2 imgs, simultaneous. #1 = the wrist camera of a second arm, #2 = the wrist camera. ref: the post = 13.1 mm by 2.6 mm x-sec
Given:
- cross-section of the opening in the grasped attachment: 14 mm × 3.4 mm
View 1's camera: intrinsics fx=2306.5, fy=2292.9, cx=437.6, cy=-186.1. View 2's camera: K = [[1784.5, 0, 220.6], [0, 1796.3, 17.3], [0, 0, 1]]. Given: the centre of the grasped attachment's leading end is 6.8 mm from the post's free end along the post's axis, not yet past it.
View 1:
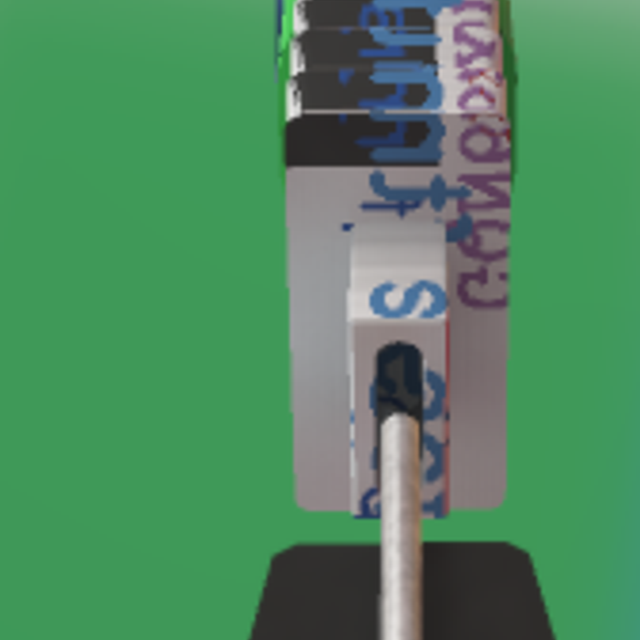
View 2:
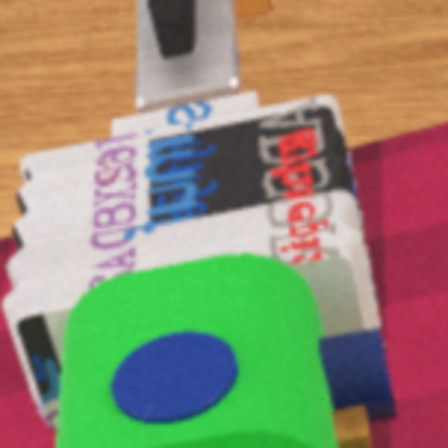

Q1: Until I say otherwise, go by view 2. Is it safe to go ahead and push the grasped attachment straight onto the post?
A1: Yes. It's lined up and straight, so guide it straight on.
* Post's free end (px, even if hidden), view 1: (400, 486)
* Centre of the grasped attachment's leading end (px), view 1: (399, 423)
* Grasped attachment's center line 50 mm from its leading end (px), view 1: (397, 71)
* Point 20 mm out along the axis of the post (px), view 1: (399, 312)
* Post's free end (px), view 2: (188, 99)
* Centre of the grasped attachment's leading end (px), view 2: (189, 128)
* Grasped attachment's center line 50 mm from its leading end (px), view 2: (198, 411)
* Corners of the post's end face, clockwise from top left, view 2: (140, 104), (233, 85), (236, 94), (143, 113)
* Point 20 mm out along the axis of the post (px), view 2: (191, 191)
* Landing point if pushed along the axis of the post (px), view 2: (188, 99)
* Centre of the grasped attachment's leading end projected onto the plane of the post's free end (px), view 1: (400, 487)

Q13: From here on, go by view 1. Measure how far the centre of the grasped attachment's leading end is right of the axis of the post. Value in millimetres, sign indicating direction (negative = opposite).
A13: 0.0
